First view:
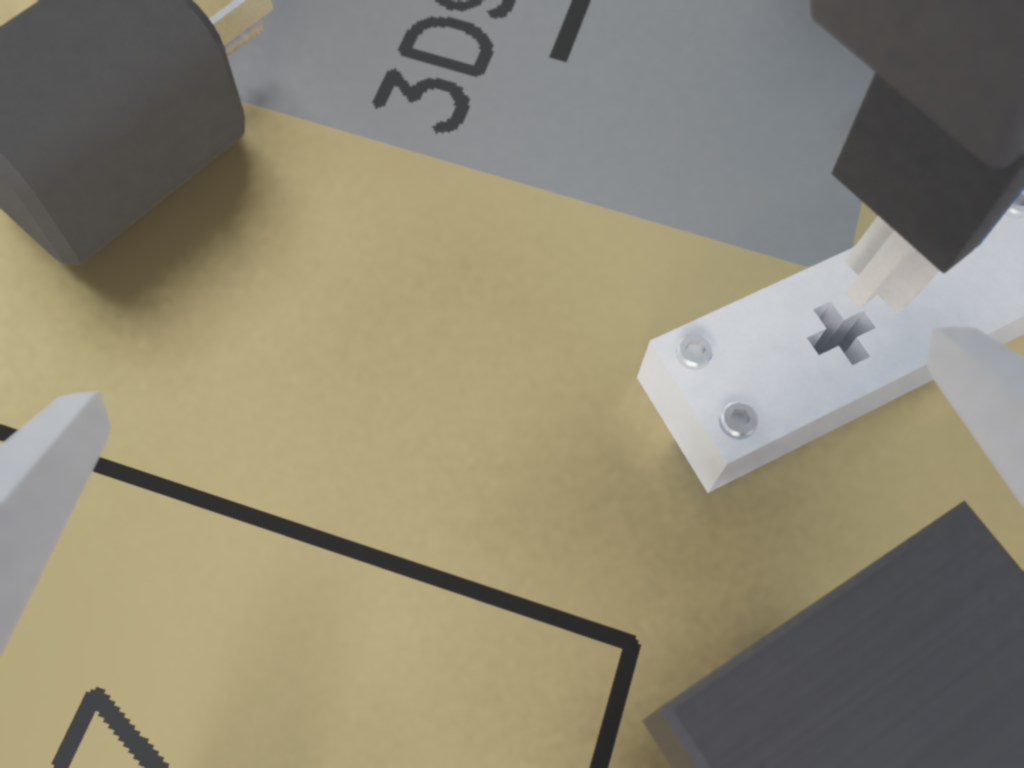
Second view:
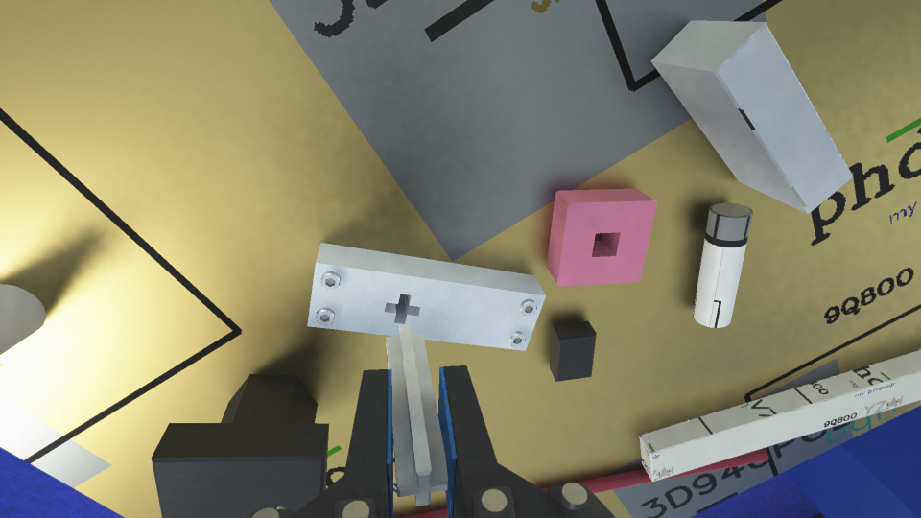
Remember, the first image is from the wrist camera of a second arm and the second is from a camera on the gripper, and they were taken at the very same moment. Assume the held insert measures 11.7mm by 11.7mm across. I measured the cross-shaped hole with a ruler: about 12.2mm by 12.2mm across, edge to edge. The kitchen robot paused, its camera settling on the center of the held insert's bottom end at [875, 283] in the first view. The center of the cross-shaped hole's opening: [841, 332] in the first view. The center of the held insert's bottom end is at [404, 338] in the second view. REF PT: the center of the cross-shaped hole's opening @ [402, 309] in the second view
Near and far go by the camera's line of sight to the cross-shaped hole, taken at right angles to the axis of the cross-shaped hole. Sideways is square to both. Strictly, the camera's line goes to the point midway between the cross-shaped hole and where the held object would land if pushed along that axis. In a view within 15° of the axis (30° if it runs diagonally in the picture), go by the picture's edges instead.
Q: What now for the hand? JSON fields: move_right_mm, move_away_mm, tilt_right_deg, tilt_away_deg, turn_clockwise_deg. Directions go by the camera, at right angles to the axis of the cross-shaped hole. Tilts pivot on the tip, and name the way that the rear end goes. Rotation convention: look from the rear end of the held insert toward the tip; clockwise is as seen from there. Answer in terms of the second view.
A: {"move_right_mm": 0.0, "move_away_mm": 0.1, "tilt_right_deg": -2, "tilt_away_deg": -2, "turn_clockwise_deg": 11}
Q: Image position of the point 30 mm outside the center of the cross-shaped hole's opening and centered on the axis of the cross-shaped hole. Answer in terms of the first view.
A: [907, 240]
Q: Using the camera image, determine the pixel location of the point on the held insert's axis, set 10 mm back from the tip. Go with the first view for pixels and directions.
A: [902, 251]
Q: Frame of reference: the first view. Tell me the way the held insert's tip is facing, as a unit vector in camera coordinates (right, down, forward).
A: [-0.09, 0.40, 0.91]
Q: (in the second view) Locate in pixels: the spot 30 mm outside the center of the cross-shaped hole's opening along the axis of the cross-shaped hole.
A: [406, 365]
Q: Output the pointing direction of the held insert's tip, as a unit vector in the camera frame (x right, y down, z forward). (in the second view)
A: [-0.18, -0.49, 0.85]
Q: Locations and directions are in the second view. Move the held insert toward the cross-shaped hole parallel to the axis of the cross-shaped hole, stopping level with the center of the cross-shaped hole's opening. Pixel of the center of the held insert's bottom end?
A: [402, 309]
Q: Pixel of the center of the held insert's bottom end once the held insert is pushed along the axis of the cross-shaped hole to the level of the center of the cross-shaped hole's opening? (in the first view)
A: [840, 332]
